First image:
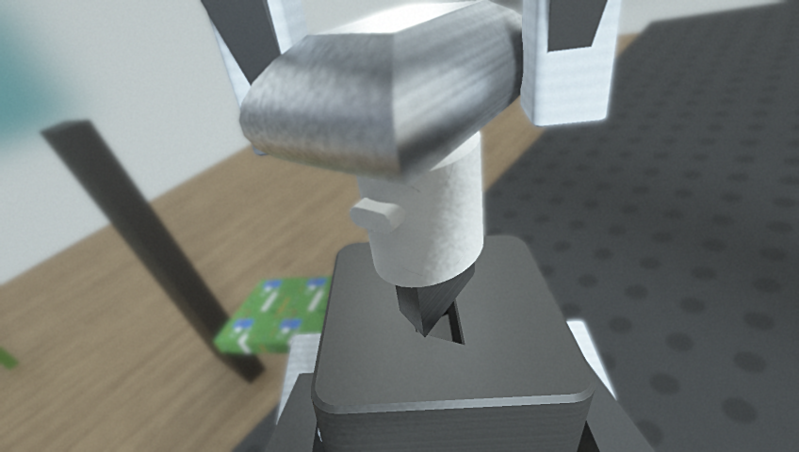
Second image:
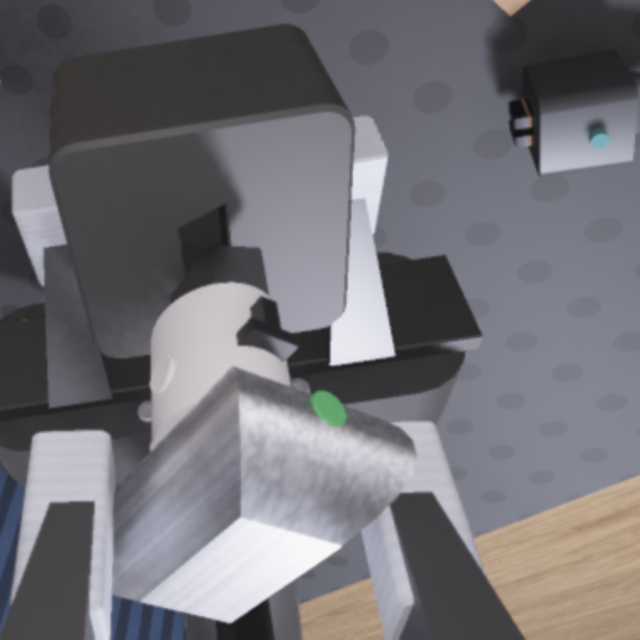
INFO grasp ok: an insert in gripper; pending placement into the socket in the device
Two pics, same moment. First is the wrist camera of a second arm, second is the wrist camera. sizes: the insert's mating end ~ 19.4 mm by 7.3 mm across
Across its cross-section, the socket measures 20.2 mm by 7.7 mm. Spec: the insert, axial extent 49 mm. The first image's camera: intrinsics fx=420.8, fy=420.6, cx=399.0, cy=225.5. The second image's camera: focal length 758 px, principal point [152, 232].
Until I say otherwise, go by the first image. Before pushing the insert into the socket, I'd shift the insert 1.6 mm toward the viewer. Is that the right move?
Not yet. That move goes the wrong way. Swing the insert's tail end 5° to the right, pivoting on its tip. Roll it 36° anticlockwise, as seen from its tail end. Move the insert 1.6 mm away from the viewer. Then push it straight in.
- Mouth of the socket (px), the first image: [435, 305]
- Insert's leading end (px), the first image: [435, 298]
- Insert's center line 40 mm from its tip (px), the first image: [410, 85]
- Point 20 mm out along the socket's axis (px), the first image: [434, 217]
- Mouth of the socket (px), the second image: [206, 257]
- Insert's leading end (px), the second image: [208, 276]
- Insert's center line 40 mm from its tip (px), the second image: [228, 504]
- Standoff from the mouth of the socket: 3.1 mm
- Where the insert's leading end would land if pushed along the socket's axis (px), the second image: [206, 264]
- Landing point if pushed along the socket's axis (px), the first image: [435, 310]
